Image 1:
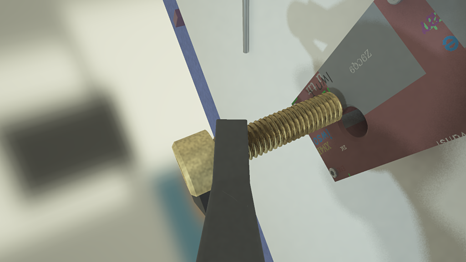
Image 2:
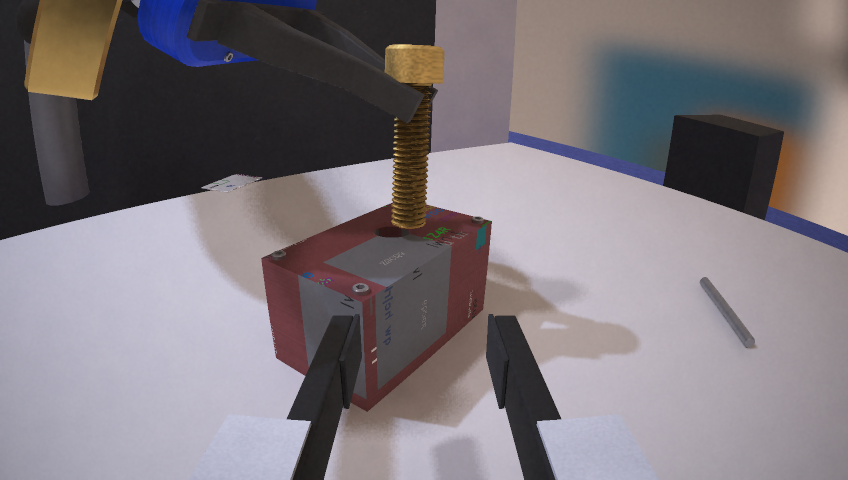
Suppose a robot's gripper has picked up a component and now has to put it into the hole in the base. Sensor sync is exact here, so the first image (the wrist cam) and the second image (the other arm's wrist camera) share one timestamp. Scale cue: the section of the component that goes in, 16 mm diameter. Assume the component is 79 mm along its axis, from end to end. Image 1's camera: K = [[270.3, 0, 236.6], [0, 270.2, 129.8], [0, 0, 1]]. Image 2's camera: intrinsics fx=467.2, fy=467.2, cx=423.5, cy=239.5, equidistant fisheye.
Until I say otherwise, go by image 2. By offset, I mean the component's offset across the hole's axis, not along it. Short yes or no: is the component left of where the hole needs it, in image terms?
No
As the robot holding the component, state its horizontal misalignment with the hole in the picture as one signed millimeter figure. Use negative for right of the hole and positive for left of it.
-7.7 mm
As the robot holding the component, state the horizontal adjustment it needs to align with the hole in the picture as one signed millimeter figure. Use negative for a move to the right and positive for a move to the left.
+7.7 mm
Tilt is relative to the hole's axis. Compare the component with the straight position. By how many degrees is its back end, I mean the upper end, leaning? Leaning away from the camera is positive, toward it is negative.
+2°
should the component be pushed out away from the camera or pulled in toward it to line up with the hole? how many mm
pushed out away from the camera, 8.5 mm
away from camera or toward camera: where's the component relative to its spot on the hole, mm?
toward camera, 8.5 mm
